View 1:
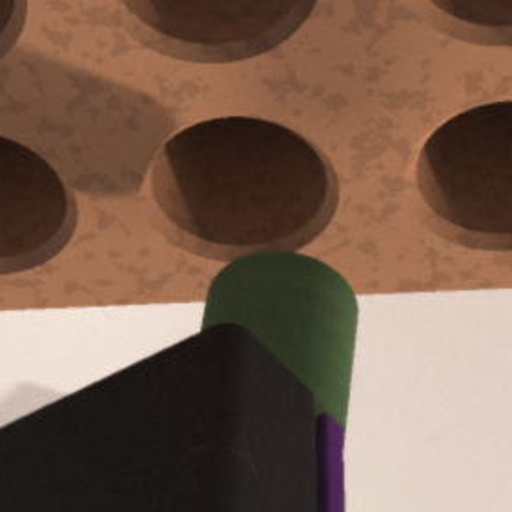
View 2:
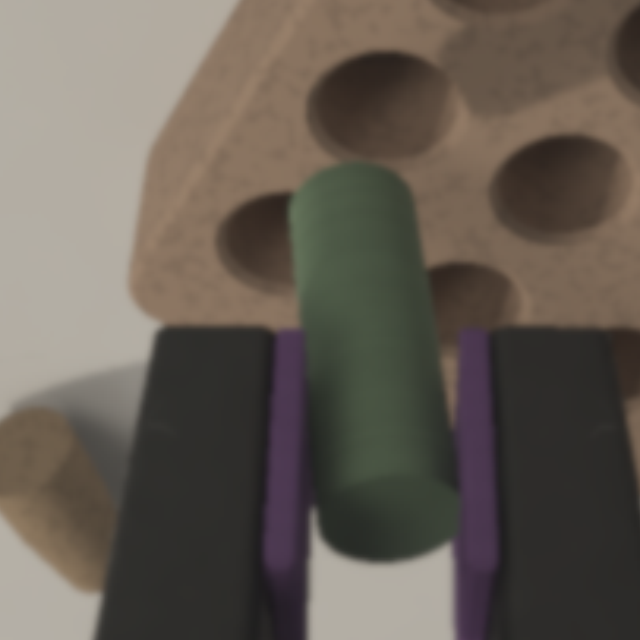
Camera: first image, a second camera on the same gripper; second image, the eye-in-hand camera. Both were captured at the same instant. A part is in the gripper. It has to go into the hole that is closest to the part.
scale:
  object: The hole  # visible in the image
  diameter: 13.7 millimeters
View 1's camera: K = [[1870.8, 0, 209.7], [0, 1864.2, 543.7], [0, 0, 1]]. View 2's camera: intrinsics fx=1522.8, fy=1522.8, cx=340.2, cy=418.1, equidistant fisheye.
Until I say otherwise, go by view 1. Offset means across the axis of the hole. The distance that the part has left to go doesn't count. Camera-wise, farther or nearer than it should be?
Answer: Farther

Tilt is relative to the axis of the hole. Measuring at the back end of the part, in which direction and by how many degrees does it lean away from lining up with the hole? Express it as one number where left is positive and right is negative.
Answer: +5°

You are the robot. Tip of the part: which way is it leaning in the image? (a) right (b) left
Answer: a

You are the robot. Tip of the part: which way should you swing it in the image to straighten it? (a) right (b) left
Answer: b

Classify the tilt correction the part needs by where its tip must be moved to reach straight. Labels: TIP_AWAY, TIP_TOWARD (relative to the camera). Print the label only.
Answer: TIP_TOWARD

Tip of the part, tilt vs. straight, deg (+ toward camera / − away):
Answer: -4°

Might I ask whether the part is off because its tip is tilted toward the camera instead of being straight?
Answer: No

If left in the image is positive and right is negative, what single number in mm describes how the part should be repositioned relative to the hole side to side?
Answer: +3.7 mm

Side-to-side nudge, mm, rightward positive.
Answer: -3.7 mm
